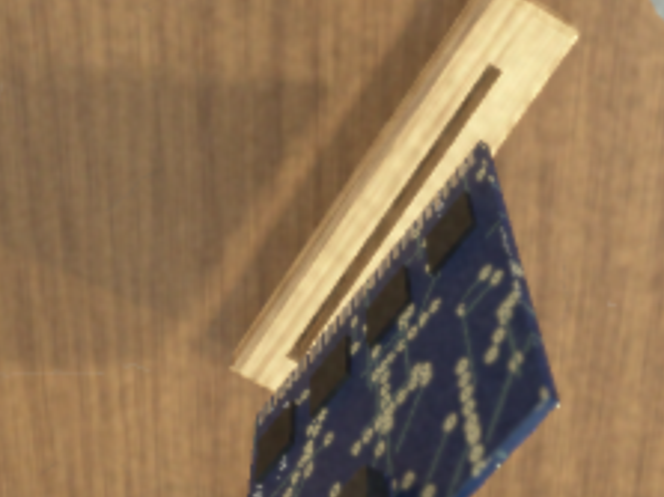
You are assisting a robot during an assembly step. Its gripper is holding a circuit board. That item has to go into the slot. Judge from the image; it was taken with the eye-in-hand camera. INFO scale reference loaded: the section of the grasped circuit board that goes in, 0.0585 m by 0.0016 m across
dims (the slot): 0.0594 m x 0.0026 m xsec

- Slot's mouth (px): (388, 221)
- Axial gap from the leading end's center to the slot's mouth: 10 mm
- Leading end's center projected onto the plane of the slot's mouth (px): (366, 257)
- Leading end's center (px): (365, 287)
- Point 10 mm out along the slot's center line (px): (389, 252)
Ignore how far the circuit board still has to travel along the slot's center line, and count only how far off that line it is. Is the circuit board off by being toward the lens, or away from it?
Away from the lens, 6 mm.
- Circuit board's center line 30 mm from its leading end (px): (370, 419)
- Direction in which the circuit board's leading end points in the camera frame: [0.00, -0.42, 0.91]
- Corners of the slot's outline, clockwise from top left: (488, 62), (503, 71), (298, 364), (285, 356)
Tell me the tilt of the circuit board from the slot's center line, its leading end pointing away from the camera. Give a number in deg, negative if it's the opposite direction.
-3
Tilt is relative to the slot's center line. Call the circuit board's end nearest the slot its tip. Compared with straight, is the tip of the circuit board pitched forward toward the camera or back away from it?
The tip is pitched forward toward the camera.
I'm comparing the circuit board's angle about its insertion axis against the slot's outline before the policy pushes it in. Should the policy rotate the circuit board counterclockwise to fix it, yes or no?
Yes.
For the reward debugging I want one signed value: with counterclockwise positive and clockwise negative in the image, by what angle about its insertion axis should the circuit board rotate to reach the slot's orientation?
3°
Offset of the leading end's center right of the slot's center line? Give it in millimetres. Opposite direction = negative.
-3
